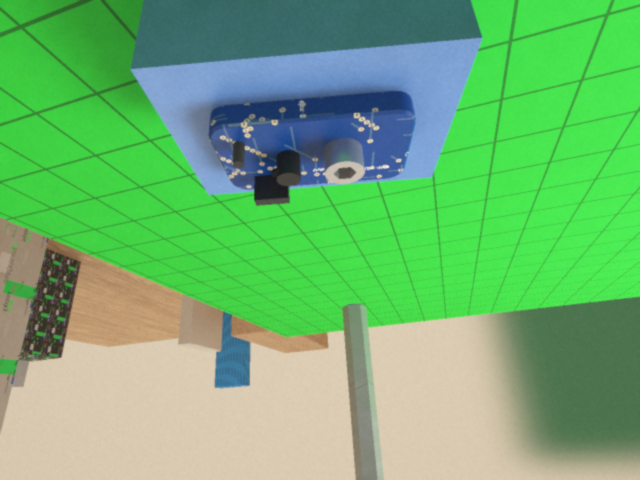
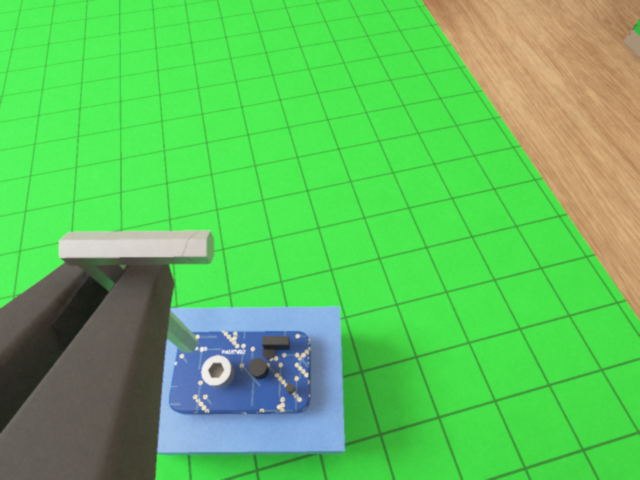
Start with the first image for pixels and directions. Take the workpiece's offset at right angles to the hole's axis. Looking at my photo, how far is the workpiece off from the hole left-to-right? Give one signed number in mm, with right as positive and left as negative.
-1 mm
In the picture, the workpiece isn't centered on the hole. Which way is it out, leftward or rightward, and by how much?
Leftward, 1 mm
